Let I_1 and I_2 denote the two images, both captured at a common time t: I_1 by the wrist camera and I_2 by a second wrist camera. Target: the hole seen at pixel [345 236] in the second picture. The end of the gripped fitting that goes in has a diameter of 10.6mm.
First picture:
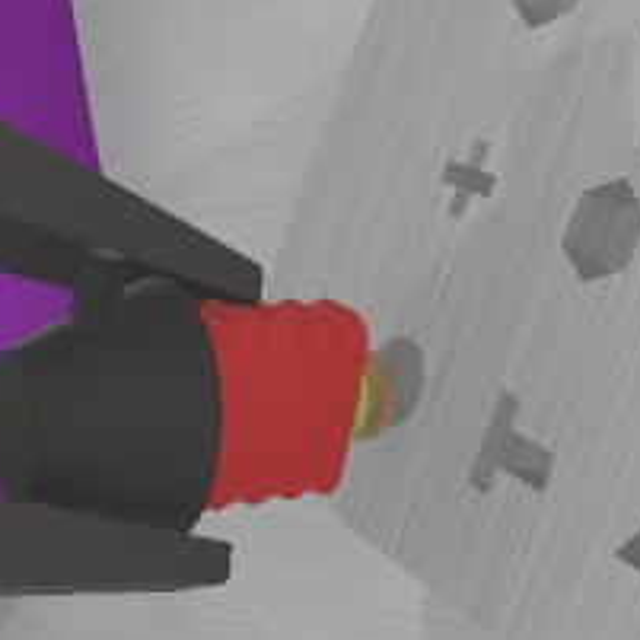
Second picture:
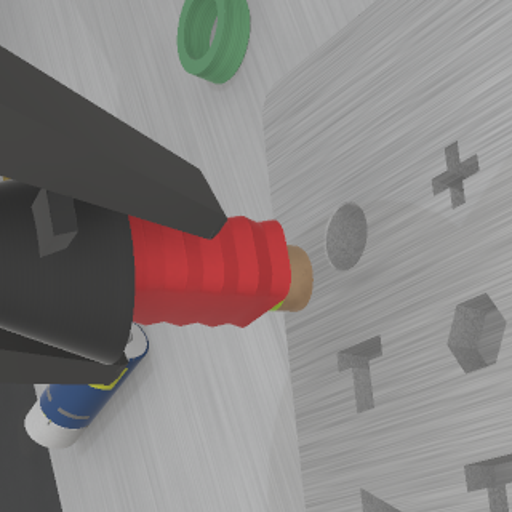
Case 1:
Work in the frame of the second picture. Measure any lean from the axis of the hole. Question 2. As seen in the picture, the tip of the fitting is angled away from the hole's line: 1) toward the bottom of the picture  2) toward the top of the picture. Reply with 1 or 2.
2

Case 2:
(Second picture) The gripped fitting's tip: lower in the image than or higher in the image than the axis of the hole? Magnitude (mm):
lower, 8.8 mm

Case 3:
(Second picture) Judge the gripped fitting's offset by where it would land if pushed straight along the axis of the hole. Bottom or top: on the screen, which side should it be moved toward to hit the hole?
top

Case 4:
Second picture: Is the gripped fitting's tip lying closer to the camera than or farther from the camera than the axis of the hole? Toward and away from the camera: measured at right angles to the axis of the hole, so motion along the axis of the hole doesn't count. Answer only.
closer

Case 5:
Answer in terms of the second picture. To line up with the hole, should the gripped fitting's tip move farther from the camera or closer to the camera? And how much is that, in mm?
farther, 5.0 mm

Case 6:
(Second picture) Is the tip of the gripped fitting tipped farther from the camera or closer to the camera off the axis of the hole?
closer

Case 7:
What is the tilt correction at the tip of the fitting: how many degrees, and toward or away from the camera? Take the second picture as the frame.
5.5° away from the camera

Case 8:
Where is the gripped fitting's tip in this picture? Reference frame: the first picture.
(369, 394)

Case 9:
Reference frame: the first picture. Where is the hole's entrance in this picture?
(393, 381)

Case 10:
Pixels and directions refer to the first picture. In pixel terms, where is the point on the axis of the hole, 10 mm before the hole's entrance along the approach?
(331, 371)

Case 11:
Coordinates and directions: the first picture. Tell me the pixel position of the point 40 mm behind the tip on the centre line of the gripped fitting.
(60, 420)

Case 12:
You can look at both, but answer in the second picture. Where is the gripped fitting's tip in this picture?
(297, 279)

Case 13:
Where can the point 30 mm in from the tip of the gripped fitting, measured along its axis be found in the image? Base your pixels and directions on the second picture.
(94, 264)

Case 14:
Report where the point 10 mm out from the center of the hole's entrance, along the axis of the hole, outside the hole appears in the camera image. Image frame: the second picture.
(295, 222)

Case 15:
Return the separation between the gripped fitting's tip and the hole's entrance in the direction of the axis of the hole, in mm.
11.1 mm

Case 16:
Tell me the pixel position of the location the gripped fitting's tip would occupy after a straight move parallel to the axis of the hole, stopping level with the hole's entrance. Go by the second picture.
(352, 291)

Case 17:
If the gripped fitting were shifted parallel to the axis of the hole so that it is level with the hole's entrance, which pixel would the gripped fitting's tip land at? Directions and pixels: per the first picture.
(439, 404)

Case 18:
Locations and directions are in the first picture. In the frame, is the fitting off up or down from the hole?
down

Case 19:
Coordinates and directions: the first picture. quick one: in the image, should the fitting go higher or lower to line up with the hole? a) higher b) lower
a
